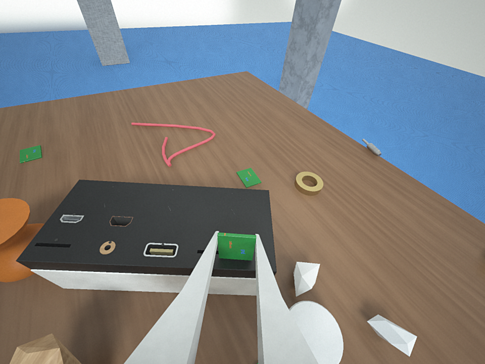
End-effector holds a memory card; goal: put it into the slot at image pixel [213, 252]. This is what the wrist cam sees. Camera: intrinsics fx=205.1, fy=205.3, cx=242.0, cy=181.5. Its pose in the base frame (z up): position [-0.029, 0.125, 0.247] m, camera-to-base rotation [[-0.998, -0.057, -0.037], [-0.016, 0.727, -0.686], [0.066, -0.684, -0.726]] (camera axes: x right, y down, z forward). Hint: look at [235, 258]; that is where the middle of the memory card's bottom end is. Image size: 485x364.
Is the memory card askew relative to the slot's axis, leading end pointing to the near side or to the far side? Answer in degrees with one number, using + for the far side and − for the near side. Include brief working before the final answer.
Leading end at [235, 258]
30 mm back along its center line: [236, 236]
If it were straight, that would be at [237, 237]
The difference has a component of 1.1 px to the far side
At about 1.47 px/mm, that's 1.1 / 1.47 = 0.7 mm
Its tail end leans asin(0.7 / 30) = 1° that way, so its leading end points to the near side
Final answer: -1

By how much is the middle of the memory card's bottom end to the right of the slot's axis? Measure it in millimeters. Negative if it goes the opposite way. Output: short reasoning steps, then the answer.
Leading end at [235, 258], slot at [213, 252]
Gap along the axis ≈ 1.6 mm
Pushed straight in, it lands at [235, 258]
Its miss has a component of 21.8 px right
Scale that way ≈ 1.36 px/mm
Offset = 21.8 / 1.36 = 16.0 mm
Final answer: +16.0

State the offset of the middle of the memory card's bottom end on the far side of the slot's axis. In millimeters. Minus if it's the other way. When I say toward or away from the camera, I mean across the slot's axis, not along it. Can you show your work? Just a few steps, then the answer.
Leading end at [235, 258], slot at [213, 252]
Gap along the axis ≈ 1.6 mm
Pushed straight in, it lands at [235, 258]
Its miss has a component of 7.1 px to the near side
Scale that way ≈ 1.32 px/mm
Offset = 7.1 / 1.32 = 5.4 mm
Final answer: -5.4

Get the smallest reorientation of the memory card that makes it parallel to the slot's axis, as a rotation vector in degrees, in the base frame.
[-1, -1, 0]

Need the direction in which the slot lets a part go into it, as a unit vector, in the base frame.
[0.00, 0.00, -1.00]

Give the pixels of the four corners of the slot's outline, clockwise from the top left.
[197, 249], [230, 251], [230, 254], [197, 253]

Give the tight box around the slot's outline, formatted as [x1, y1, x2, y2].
[197, 249, 230, 254]

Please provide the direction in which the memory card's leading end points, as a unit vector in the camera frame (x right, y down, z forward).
[-0.05, 0.70, 0.71]

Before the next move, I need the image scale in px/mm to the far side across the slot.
1.3

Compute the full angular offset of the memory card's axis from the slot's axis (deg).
2°
